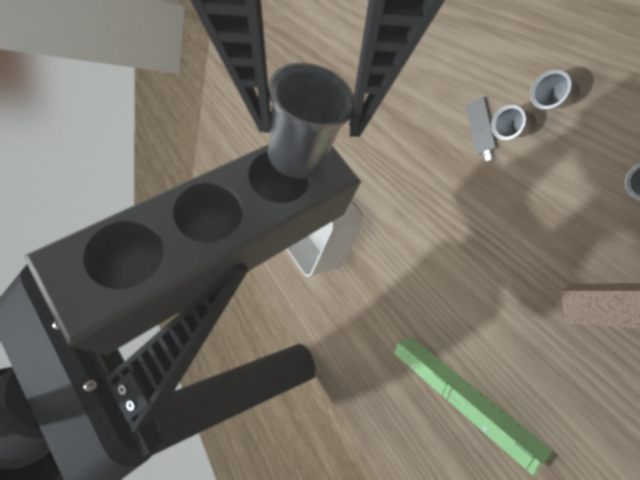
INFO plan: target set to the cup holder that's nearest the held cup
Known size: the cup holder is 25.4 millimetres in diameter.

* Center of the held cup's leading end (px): [296, 155]
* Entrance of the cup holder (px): [279, 175]
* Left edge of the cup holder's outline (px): [248, 169]
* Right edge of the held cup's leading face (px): [323, 161]
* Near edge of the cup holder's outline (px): [275, 202]
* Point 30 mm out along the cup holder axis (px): [286, 126]
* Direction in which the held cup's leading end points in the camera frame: [-0.24, 0.44, 0.86]
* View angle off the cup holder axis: 33.0°
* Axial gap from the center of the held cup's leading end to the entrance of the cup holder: 3.7 mm
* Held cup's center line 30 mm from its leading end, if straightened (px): [306, 101]
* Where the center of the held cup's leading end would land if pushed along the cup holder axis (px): [295, 160]
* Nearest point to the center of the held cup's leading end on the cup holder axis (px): [280, 170]

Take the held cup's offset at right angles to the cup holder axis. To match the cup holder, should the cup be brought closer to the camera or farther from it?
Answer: Closer

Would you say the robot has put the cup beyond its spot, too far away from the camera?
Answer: Yes

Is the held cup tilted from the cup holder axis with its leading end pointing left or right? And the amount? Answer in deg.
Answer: Left, 2.9°

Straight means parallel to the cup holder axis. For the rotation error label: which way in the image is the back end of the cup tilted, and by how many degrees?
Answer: Right, 2.9°

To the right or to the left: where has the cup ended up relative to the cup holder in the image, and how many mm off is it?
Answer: To the right, 5.5 mm

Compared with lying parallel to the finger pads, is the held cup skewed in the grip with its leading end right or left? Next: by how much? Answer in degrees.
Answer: Left, 10.7°

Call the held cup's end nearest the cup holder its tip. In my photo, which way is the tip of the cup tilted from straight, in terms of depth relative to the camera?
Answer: Toward the camera

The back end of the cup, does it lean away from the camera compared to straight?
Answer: Yes
